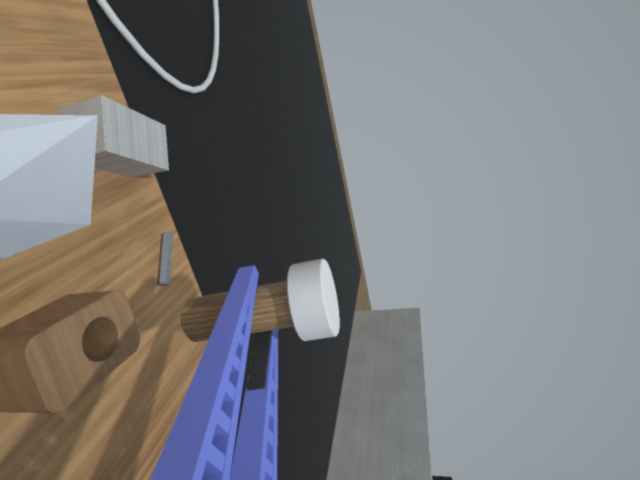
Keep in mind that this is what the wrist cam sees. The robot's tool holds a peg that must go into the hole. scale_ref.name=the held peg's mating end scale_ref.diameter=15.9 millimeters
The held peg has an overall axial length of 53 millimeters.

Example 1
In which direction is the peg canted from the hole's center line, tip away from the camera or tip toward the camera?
Toward

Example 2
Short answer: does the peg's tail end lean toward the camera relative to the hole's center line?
No

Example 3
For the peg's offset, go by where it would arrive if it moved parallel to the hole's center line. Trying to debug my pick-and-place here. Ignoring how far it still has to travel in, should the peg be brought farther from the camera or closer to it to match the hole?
Closer

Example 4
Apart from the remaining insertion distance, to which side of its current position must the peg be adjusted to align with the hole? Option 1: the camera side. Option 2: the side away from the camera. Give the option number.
1

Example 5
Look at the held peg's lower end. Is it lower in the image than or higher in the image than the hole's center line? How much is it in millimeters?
Higher, 5.1 mm

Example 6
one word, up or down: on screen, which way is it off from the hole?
up

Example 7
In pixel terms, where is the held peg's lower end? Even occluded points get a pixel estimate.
(190, 320)

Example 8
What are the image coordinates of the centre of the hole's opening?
(102, 339)

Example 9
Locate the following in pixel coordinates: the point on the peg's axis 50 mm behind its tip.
(323, 297)

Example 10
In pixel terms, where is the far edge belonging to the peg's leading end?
(199, 320)

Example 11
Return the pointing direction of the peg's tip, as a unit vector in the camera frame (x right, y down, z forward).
[-0.97, 0.19, 0.16]

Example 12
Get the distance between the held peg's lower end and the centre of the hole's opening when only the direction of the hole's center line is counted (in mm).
35.7 mm

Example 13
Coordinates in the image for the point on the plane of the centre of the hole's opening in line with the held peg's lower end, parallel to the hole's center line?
(110, 325)

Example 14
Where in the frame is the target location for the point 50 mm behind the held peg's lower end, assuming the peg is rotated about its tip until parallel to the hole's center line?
(322, 313)

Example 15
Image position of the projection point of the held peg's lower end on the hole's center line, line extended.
(183, 335)

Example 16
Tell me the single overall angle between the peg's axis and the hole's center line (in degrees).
7.5 deg
